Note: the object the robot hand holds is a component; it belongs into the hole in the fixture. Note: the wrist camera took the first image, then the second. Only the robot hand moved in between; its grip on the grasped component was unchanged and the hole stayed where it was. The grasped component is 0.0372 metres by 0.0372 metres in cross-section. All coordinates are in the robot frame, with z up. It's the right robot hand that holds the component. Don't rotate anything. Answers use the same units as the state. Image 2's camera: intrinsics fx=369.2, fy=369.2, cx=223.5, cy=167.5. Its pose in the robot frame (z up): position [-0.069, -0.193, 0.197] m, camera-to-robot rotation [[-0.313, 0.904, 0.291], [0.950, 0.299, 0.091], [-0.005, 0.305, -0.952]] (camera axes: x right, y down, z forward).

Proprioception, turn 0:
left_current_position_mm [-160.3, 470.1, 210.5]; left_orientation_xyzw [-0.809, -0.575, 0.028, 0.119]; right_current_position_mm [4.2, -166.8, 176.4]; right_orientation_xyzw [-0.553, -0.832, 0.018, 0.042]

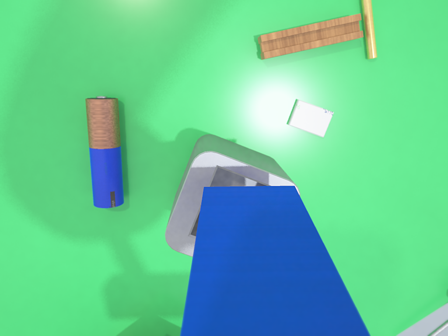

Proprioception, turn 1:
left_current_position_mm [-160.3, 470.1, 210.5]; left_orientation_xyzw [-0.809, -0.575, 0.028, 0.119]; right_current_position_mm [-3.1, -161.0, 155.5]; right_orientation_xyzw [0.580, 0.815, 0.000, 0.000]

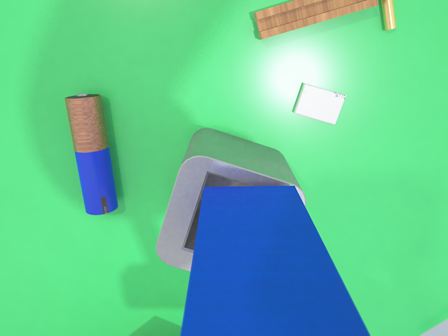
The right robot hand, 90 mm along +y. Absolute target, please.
[-3.1, -71.0, 155.5]
